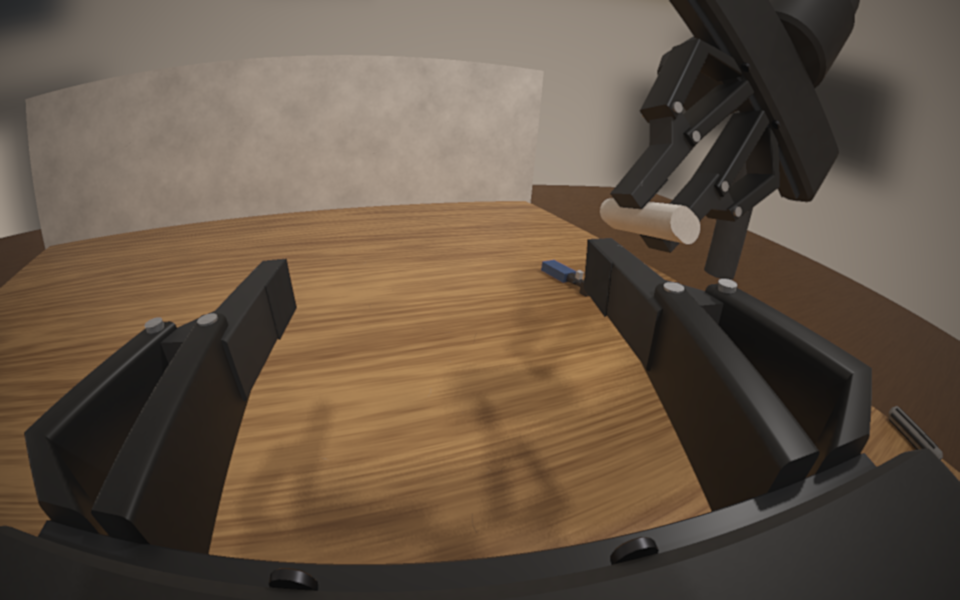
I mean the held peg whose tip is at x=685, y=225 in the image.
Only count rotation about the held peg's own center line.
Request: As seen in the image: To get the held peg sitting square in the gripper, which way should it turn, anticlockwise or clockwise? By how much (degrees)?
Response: 13° clockwise
